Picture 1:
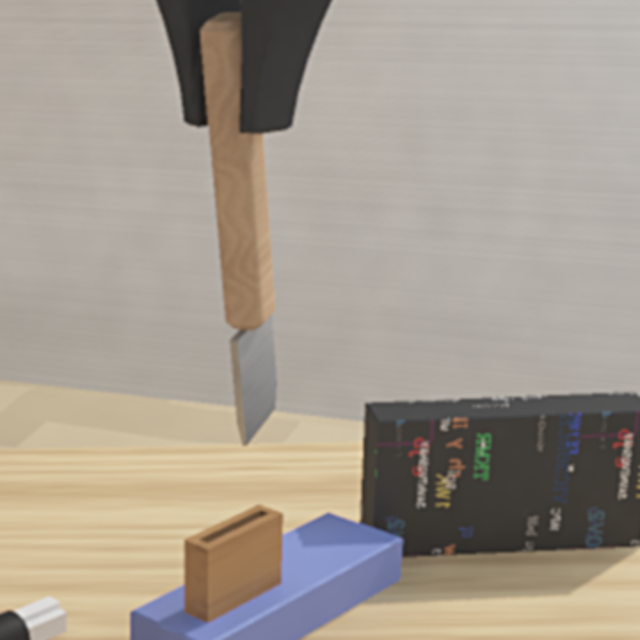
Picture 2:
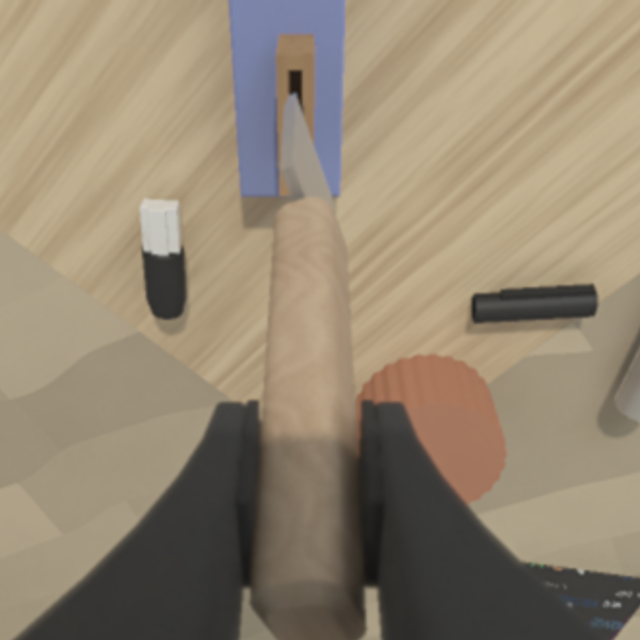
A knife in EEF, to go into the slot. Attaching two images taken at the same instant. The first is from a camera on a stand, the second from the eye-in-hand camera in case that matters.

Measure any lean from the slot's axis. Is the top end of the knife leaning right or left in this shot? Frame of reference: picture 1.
Left.
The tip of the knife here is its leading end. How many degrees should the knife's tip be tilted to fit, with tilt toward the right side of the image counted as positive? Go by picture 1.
-5°
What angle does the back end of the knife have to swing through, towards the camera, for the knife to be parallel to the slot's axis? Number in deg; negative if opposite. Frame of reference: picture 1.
-6
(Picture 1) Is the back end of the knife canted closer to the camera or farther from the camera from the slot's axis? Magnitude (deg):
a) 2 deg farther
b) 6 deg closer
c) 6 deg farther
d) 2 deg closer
b
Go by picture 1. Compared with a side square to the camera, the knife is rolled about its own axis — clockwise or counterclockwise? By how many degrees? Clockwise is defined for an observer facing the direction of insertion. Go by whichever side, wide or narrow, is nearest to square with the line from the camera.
clockwise, 22 deg
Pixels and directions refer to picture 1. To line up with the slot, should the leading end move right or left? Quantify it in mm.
left, 7 mm
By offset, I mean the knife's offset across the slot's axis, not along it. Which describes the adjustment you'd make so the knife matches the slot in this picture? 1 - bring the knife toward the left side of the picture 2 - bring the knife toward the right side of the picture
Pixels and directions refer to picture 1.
1
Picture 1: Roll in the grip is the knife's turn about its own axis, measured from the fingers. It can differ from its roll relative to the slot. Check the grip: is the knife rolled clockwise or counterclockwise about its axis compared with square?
counterclockwise
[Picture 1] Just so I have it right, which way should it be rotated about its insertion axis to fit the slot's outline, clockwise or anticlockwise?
Clockwise
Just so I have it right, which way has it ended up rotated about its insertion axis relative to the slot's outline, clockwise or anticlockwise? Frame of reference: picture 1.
Anticlockwise
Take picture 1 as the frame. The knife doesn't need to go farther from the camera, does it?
No, it doesn't.
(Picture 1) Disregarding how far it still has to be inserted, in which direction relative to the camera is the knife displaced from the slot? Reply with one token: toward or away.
away
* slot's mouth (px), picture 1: [234, 525]
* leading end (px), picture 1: [259, 427]
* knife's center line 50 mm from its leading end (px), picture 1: [246, 266]
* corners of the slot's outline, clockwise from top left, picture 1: [198, 539], [260, 509], [269, 513], [207, 543]
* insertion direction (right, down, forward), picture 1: [0.02, 0.94, 0.33]
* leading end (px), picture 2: [311, 148]
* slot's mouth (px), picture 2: [296, 130]
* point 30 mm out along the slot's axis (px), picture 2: [294, 173]
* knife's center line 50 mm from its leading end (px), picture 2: [311, 283]
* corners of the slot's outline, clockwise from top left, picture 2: [288, 69], [302, 69], [303, 185], [290, 185]
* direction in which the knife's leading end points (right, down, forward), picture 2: [0.00, -0.75, 0.66]
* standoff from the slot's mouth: 31 mm
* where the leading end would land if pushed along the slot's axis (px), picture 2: [311, 106]
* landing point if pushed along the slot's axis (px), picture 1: [257, 523]
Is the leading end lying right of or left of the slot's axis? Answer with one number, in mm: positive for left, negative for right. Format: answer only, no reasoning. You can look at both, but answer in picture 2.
-4
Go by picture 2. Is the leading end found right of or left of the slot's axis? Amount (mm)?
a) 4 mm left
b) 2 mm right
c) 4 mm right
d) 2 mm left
c
